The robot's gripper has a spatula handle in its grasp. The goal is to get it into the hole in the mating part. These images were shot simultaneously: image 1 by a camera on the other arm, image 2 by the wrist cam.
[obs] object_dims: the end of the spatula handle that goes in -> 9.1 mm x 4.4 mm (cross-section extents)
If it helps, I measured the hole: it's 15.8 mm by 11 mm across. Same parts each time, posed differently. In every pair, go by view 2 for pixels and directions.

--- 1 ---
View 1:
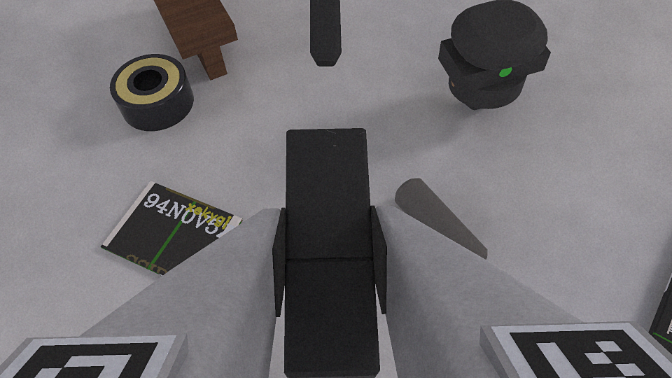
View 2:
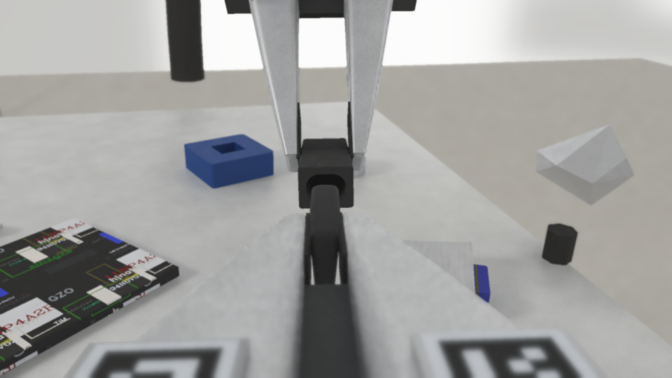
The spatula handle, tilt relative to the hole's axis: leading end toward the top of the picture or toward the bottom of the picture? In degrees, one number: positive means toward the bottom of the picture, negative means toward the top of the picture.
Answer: 0
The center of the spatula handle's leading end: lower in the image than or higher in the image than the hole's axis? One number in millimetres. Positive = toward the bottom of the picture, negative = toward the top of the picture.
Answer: -6
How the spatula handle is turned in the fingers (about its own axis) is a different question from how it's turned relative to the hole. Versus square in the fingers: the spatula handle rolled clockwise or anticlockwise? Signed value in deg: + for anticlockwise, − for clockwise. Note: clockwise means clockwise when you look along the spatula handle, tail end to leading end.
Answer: 0
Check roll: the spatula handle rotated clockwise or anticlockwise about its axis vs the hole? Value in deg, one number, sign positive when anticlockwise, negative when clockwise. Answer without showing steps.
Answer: 0
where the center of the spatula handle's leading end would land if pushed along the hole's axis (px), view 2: (324, 172)

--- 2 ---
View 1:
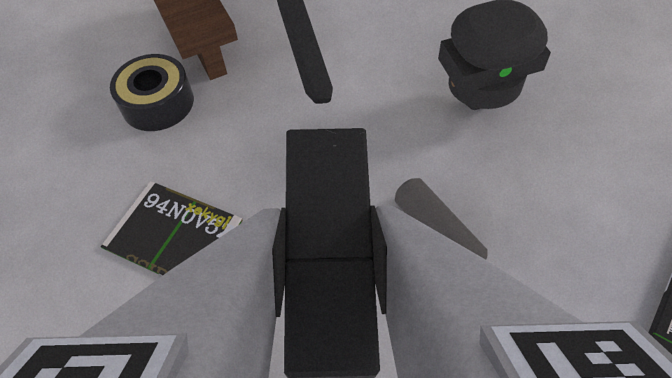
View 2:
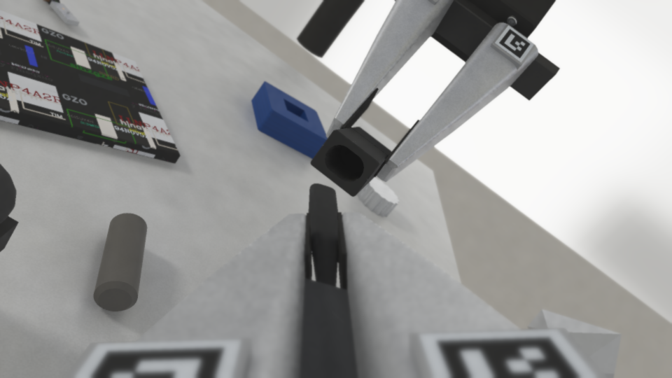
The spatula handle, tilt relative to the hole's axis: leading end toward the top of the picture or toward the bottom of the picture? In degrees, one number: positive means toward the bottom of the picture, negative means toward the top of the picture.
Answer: -8
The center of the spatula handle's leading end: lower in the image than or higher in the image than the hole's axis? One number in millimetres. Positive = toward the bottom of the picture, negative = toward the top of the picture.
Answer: 7
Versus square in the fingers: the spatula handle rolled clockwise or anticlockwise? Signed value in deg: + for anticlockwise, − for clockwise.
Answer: -19
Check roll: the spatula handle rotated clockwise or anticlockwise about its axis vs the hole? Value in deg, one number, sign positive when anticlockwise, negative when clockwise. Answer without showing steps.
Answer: 18
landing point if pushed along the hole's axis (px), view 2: (333, 181)
